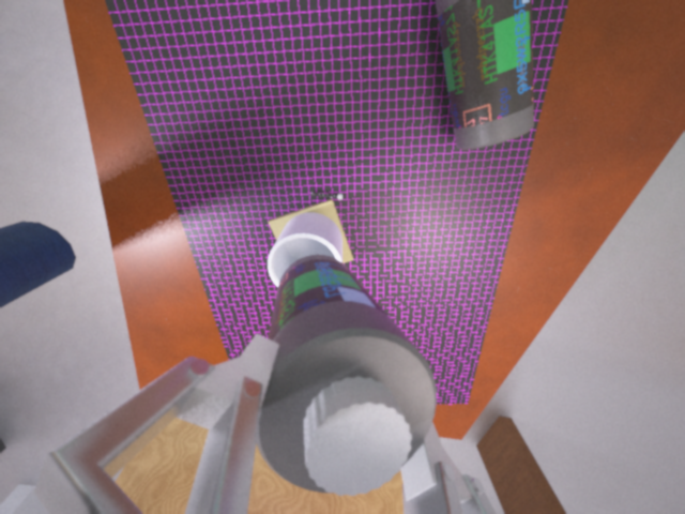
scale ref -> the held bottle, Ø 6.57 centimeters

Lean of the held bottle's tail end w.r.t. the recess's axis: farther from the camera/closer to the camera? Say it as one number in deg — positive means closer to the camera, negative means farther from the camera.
17

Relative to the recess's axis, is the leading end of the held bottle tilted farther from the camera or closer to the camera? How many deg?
farther, 17 degrees

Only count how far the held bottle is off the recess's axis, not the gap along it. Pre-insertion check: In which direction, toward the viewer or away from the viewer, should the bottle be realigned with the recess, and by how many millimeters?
Away from the viewer, 9.2 mm

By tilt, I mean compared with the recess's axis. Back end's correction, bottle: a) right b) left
b
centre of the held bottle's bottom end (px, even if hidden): (317, 292)
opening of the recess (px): (305, 268)
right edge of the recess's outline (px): (336, 274)
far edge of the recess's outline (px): (300, 294)
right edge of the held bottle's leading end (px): (351, 297)
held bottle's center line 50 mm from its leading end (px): (323, 316)
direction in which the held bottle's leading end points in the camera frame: [-0.18, -0.19, 0.96]
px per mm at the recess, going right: 1.0
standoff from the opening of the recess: 51.3 mm
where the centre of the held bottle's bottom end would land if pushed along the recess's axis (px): (321, 263)
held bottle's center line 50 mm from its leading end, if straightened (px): (311, 334)
